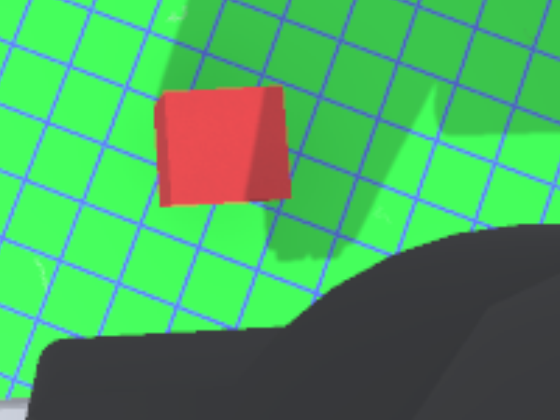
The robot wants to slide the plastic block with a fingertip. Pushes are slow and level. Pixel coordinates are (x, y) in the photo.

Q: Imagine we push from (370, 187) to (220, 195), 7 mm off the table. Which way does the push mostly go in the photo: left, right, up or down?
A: left

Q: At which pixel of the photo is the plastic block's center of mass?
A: (218, 149)

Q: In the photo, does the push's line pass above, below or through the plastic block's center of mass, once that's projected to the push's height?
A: Below it

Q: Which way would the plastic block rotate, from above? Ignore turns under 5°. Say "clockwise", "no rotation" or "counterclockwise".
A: clockwise
